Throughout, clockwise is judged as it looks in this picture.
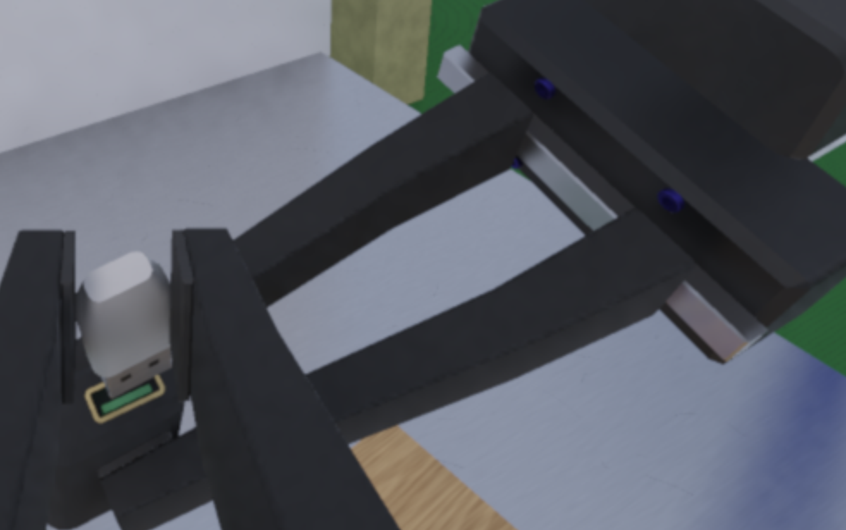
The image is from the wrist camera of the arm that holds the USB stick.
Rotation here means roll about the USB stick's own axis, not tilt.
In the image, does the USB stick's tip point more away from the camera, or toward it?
away

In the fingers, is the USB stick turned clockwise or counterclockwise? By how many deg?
counterclockwise, 23.5 degrees

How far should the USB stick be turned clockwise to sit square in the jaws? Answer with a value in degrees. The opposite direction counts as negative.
23.5
